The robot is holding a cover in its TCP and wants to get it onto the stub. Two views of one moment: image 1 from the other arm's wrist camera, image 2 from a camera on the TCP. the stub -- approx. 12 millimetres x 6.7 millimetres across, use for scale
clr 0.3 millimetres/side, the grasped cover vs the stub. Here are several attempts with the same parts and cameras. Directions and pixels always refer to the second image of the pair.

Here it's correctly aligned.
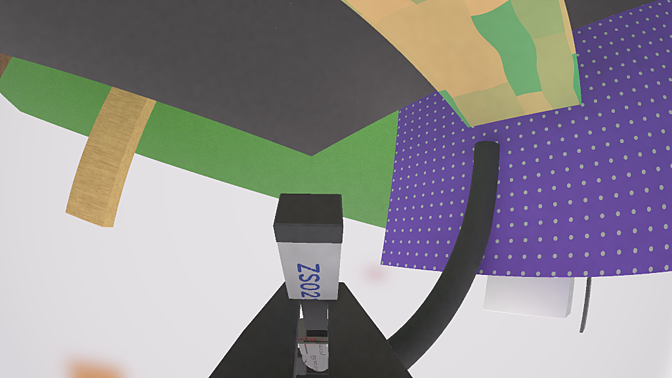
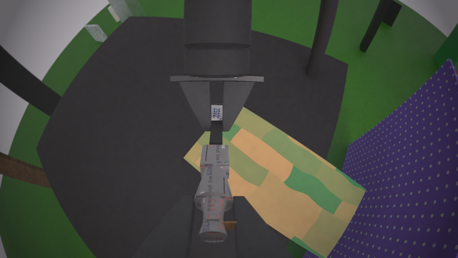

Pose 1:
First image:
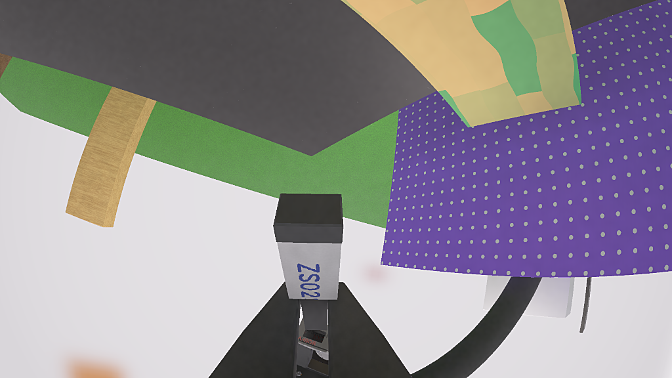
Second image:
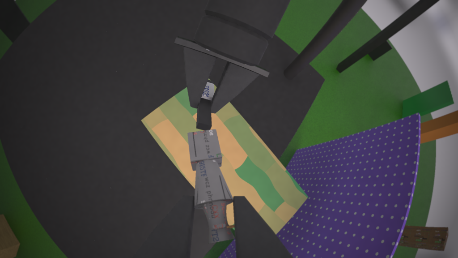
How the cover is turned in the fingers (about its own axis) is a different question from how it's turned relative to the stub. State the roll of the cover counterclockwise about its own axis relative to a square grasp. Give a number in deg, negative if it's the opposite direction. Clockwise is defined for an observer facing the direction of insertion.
-2

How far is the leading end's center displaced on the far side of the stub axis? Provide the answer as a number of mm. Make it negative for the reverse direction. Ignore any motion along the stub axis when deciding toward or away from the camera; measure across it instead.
-1.3

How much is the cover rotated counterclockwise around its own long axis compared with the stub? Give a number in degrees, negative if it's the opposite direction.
22

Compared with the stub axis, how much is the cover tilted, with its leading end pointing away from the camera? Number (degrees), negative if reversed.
-13

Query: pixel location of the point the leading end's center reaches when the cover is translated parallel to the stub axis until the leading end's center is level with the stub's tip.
(202, 126)

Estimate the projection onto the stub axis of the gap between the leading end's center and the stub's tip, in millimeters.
13.8 mm

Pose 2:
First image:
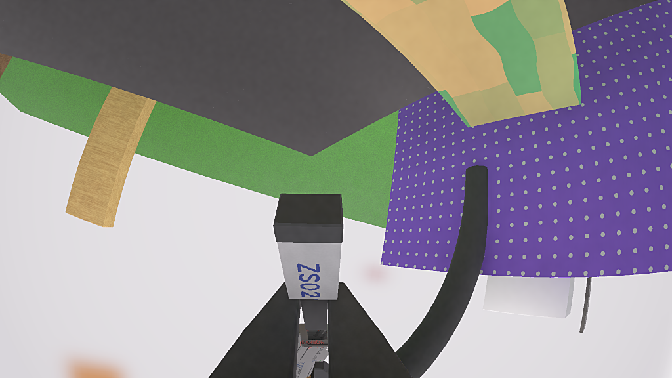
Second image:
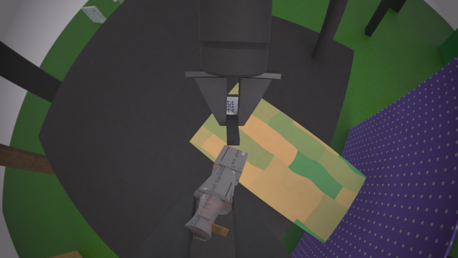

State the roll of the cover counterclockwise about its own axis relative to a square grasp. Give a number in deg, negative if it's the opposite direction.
-12

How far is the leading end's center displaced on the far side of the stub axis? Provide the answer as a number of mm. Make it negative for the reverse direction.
0.2

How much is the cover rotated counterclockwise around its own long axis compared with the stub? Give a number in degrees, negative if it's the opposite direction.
-10

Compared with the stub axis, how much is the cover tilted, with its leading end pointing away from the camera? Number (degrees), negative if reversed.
12

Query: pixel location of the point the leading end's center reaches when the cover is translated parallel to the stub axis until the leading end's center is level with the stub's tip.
(233, 143)

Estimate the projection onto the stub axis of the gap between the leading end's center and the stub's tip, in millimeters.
17.1 mm

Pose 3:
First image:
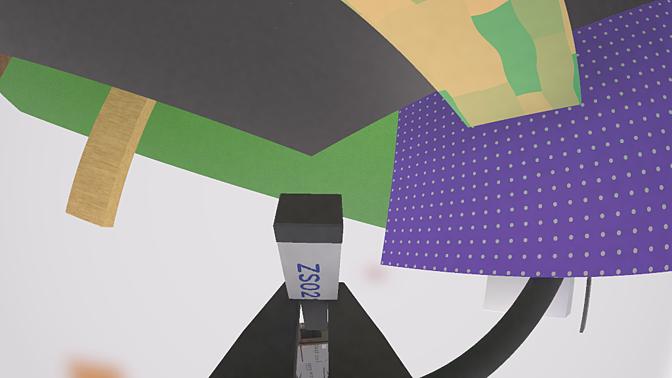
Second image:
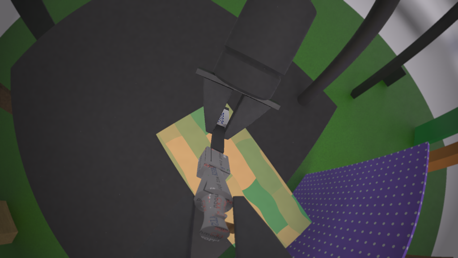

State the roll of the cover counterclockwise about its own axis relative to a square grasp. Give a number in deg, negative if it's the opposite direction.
-31

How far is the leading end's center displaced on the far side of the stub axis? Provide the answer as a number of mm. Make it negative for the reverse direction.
-2.3

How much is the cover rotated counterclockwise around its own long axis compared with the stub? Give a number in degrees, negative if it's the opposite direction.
-7

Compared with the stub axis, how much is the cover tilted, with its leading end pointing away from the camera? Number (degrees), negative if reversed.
11

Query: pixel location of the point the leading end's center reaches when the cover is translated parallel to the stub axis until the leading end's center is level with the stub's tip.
(213, 150)

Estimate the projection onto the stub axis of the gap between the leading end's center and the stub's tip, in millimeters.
10.6 mm

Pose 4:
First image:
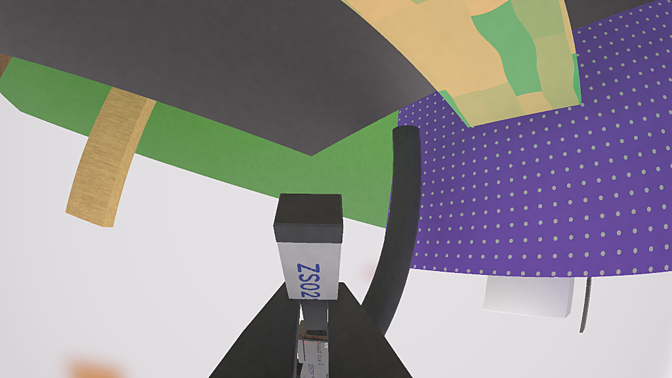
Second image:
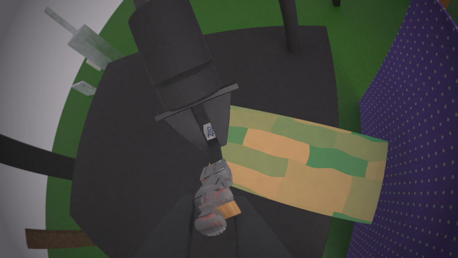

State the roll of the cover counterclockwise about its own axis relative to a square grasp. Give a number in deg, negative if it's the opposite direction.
27

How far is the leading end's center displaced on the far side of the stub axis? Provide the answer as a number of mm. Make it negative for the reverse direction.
0.1

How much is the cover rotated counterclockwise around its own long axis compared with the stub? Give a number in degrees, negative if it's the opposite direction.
6

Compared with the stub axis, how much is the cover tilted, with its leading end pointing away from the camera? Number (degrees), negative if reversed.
20

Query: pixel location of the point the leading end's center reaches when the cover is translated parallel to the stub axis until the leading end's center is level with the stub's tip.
(216, 164)

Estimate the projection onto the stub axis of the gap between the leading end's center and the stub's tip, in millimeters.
9.9 mm

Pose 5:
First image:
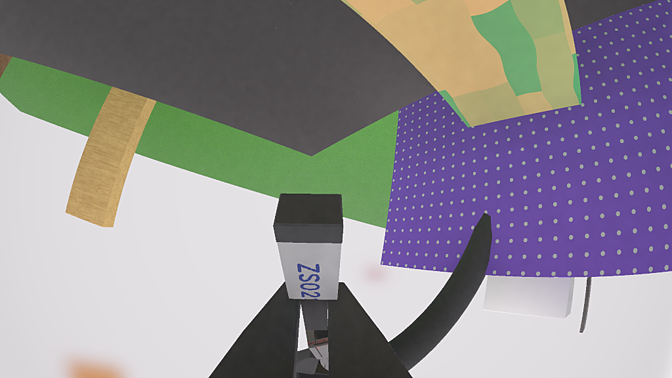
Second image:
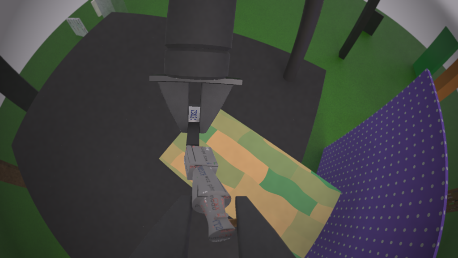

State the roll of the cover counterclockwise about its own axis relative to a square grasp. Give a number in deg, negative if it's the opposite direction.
-16

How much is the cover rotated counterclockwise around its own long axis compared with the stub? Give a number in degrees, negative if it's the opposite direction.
-11

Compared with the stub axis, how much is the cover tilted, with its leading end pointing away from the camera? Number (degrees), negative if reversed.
1

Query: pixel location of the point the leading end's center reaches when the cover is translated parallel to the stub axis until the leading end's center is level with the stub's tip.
(197, 146)

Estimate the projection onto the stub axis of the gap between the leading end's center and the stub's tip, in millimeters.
10.6 mm
